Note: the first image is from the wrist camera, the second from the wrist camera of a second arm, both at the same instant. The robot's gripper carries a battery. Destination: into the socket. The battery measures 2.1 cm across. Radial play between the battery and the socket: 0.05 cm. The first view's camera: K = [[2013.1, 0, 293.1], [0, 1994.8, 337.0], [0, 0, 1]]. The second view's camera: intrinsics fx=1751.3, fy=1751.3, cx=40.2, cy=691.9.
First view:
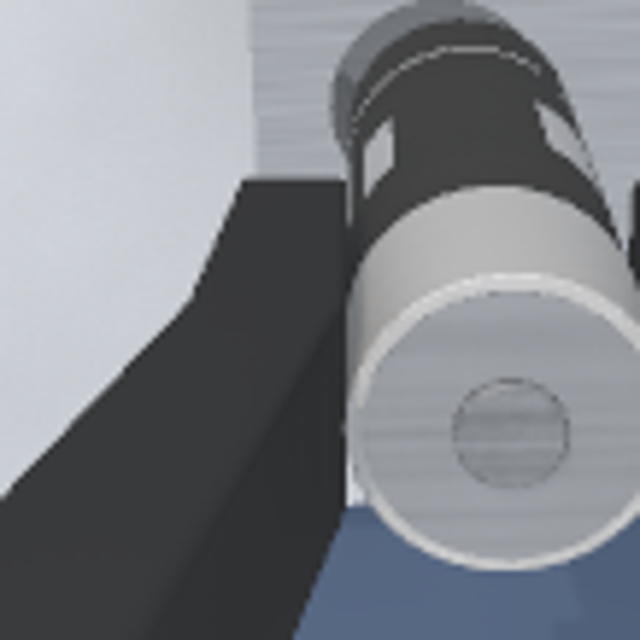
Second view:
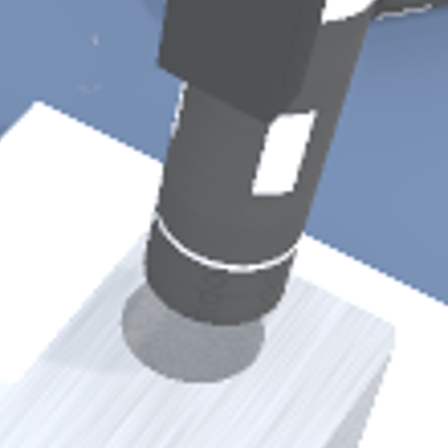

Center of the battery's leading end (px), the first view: (459, 125)
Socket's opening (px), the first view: (438, 104)
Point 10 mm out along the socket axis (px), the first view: (446, 133)
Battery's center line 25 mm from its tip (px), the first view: (473, 207)
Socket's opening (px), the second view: (192, 326)
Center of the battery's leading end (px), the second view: (214, 273)
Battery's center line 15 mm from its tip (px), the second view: (235, 195)
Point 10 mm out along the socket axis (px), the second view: (202, 281)
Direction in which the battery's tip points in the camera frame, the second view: [-0.11, 0.51, 0.85]
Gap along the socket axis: 13.6 mm
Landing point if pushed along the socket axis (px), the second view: (200, 336)
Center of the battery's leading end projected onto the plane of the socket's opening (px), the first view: (447, 85)
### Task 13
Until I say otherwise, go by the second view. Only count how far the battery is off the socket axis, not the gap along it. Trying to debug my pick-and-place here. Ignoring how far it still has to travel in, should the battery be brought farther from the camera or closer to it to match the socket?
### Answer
Farther
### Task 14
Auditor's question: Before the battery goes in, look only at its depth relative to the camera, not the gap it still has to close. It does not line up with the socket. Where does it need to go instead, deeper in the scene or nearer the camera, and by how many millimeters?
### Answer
Deeper in the scene, 1.5 mm
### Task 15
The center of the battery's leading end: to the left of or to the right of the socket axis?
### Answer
Right
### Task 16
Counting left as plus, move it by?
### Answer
1.5 mm
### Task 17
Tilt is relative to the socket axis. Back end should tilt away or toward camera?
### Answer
toward
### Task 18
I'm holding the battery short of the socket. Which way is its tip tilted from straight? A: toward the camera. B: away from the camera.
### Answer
A
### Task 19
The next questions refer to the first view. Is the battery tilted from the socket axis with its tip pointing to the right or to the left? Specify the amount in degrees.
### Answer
2 degrees right
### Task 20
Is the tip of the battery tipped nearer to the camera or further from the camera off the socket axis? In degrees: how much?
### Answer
2 degrees further
